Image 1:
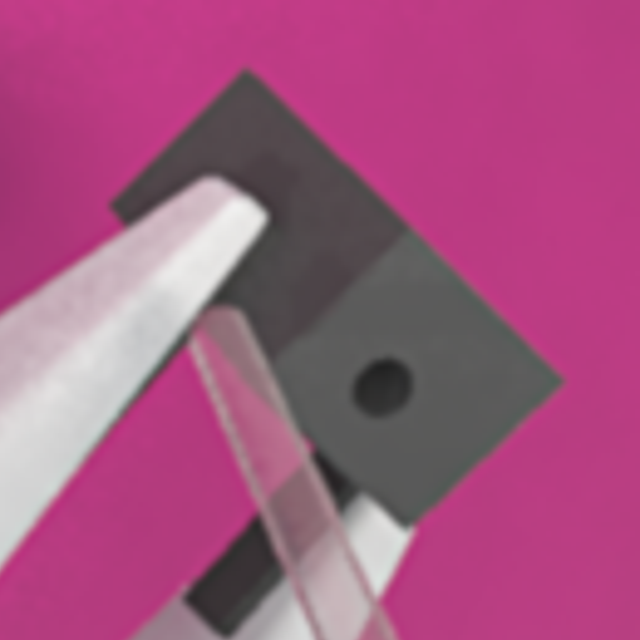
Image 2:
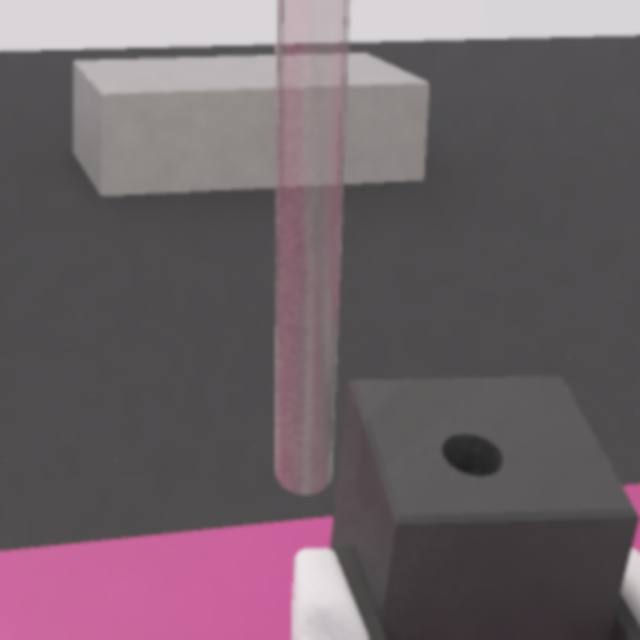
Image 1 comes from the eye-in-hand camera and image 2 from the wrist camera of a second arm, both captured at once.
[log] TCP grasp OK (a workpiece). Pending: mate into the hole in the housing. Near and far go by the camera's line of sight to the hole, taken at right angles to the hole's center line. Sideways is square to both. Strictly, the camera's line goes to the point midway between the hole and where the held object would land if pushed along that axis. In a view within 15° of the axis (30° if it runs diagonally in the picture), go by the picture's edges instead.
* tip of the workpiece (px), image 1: (218,334)
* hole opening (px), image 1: (383,388)
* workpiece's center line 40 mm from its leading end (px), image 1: (350,628)
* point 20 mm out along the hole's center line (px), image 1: (494,514)
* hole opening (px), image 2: (472,454)
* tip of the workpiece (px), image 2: (303,471)
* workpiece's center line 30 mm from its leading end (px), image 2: (310,138)
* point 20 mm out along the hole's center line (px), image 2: (510,242)
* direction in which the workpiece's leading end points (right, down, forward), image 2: [0.06, 0.85, 0.52]
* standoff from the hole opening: 3.5 mm
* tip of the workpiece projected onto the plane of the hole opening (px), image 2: (299,506)
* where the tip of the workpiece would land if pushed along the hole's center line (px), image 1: (203,314)

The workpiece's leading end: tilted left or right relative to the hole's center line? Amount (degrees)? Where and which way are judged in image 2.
right, 3 degrees

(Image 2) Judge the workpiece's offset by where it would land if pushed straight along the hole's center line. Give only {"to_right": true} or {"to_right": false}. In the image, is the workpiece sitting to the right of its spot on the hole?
{"to_right": false}

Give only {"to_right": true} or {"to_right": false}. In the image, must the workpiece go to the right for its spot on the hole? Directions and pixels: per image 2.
{"to_right": true}

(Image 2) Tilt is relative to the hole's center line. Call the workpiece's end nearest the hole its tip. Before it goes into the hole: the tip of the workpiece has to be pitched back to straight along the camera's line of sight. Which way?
Toward the lens

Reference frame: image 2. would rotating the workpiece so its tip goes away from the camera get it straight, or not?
no

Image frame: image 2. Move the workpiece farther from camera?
Yes

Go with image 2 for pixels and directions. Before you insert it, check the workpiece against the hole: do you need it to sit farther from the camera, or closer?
Farther
